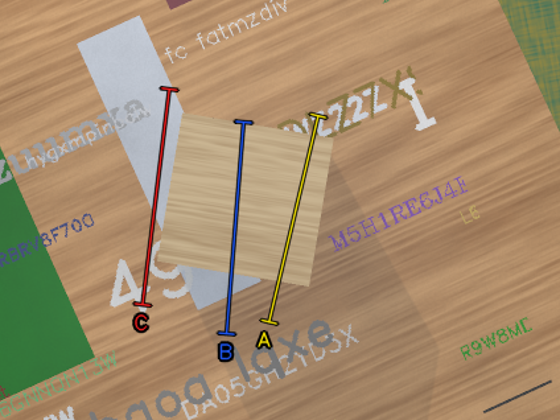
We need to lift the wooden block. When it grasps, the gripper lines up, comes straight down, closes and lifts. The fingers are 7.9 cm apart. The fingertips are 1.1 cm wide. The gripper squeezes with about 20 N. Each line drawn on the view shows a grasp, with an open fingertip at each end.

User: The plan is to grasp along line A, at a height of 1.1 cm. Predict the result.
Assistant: It's held firmly, and lifts cleanly.
